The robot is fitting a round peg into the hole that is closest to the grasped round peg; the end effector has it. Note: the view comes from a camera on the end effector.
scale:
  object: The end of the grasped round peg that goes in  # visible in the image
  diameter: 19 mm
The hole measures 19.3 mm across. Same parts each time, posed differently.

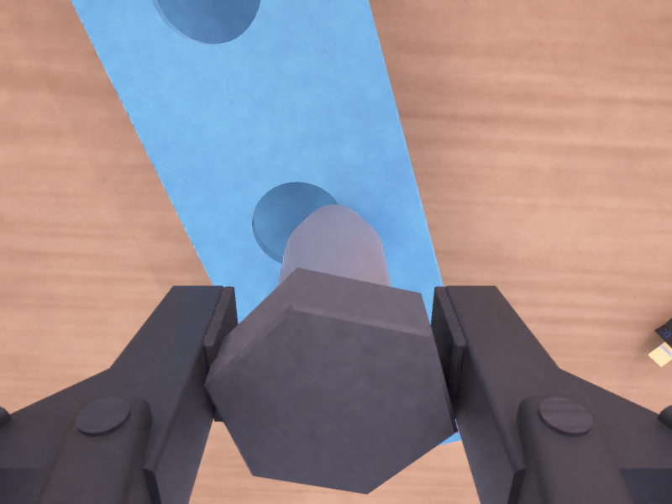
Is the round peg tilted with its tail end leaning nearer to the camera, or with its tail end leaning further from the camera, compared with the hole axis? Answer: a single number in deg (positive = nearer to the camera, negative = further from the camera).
0

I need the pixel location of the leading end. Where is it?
[334, 233]

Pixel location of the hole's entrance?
[298, 226]

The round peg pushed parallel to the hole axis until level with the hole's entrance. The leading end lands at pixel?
[334, 233]

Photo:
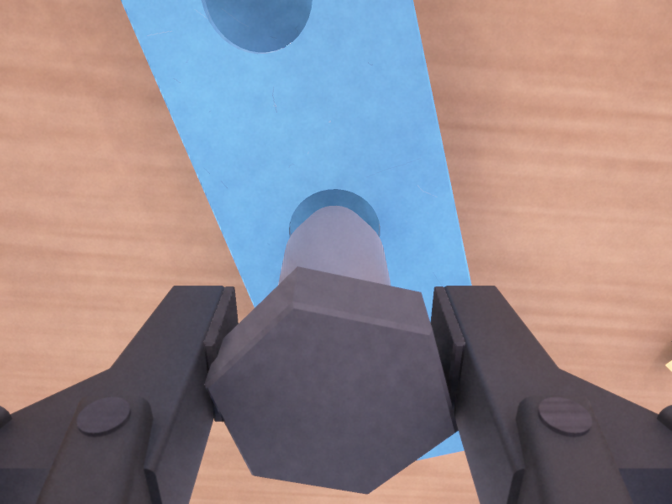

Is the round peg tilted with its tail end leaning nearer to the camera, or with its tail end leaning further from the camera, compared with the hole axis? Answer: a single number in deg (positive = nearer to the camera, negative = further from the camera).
0

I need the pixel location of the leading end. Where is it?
[334, 235]

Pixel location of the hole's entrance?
[334, 232]

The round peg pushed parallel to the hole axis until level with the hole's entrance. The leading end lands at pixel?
[334, 232]

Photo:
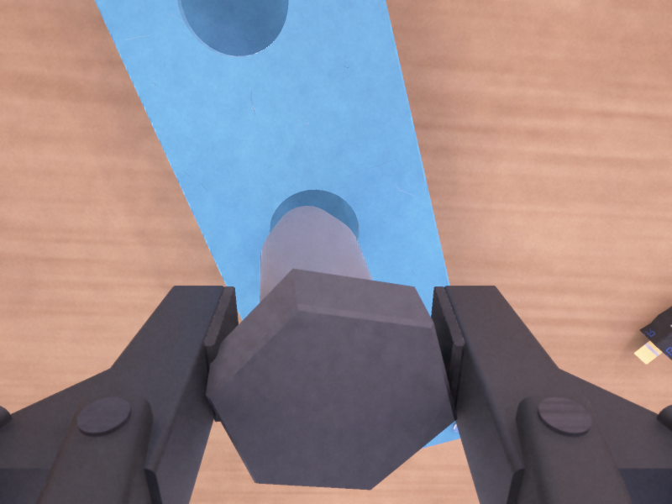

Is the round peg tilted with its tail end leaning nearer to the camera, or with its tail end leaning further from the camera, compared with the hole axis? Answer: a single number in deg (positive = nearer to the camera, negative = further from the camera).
0

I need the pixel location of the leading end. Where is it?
[306, 235]

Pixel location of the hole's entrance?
[314, 232]

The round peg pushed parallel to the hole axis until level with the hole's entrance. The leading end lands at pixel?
[306, 229]

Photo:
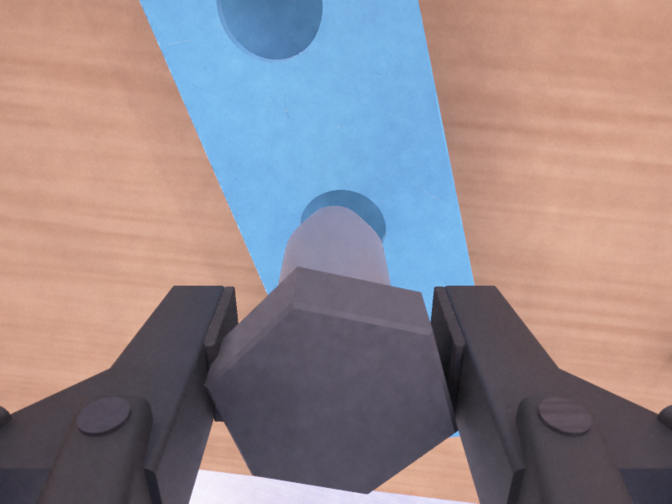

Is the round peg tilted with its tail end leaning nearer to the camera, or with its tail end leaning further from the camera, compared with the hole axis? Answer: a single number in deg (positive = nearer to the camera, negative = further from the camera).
5

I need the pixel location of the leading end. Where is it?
[334, 235]

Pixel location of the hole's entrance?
[342, 230]

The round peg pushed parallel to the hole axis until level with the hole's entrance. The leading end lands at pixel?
[337, 220]

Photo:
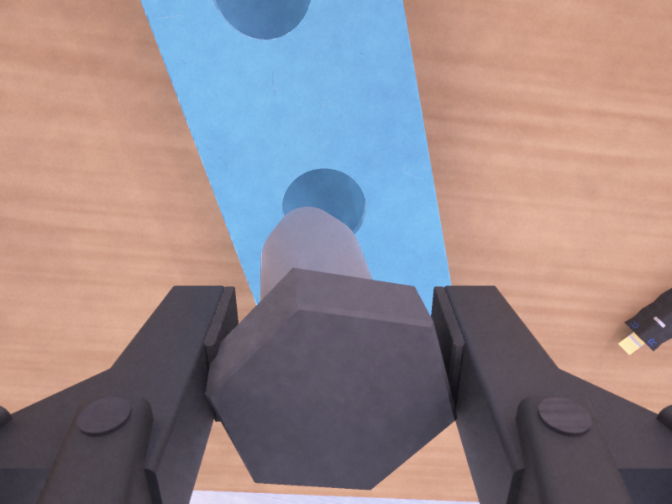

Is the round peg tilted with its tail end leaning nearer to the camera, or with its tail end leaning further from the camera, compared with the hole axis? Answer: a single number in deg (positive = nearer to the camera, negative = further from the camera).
0

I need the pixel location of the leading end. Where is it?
[307, 236]

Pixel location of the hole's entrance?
[324, 209]

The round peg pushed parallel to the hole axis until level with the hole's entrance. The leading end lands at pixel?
[307, 214]

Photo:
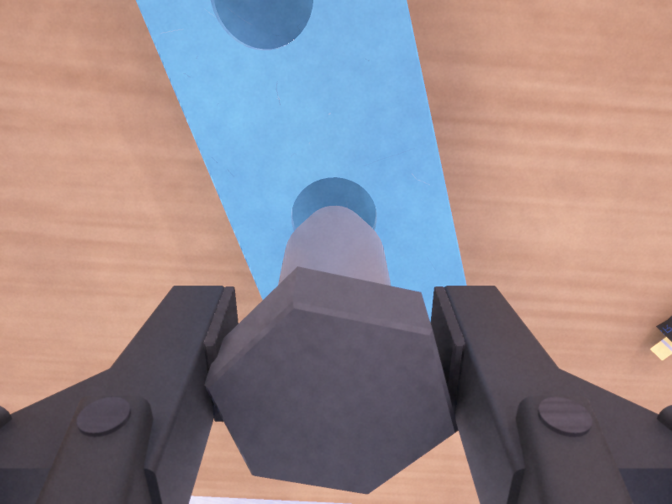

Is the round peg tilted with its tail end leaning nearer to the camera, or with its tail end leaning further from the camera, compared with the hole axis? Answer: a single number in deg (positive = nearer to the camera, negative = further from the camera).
0

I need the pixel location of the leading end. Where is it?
[334, 235]

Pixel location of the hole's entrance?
[334, 218]

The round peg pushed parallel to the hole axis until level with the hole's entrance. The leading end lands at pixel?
[334, 218]

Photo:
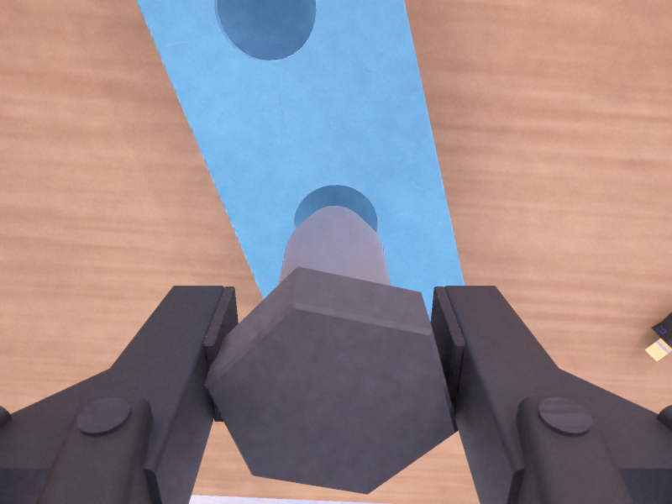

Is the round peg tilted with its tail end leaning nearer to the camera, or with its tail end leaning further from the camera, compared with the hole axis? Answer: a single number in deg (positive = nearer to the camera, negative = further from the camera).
0

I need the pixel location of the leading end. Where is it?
[334, 235]

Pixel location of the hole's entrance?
[335, 225]

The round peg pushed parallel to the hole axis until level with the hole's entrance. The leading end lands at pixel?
[334, 215]

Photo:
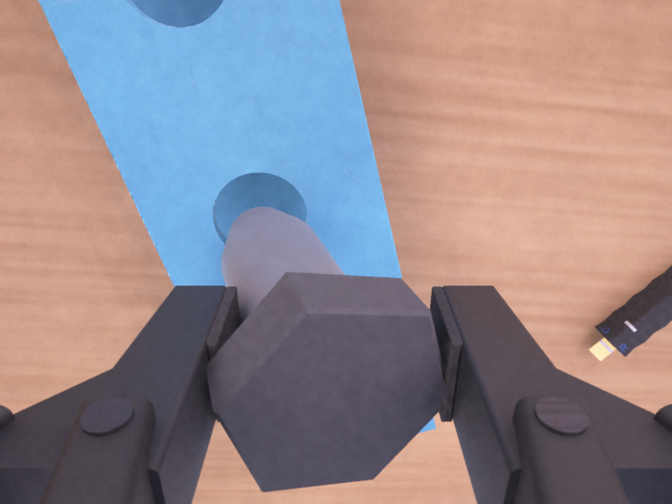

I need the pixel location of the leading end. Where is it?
[260, 236]

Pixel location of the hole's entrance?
[260, 217]

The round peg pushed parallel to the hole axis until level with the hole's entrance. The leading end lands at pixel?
[261, 233]
